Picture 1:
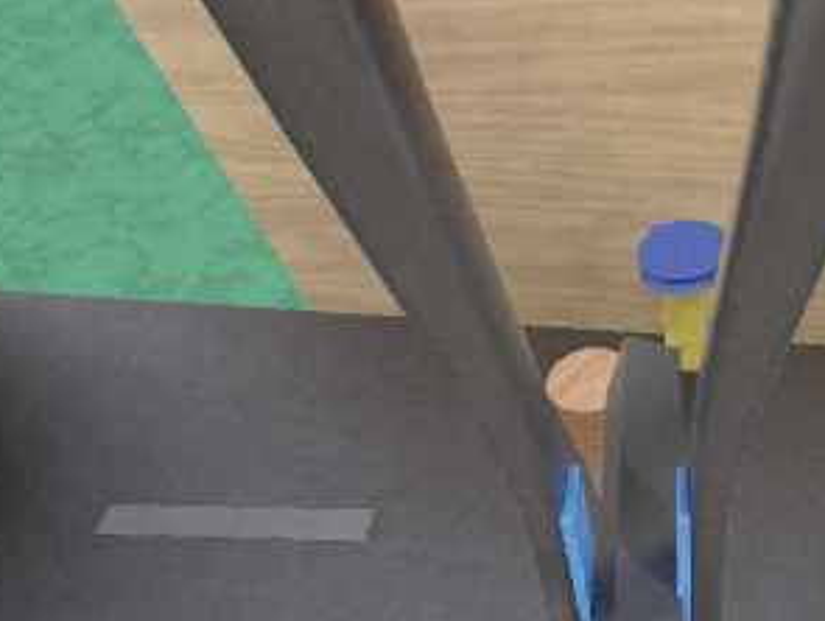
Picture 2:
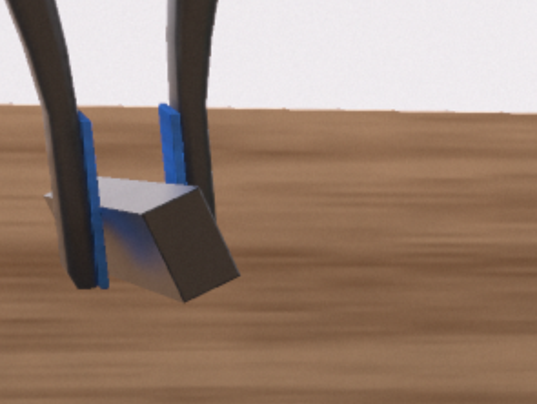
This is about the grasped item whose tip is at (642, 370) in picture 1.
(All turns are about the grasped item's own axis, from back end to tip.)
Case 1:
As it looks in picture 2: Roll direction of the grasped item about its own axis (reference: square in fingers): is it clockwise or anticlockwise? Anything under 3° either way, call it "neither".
Anticlockwise
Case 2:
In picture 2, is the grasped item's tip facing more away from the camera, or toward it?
Toward
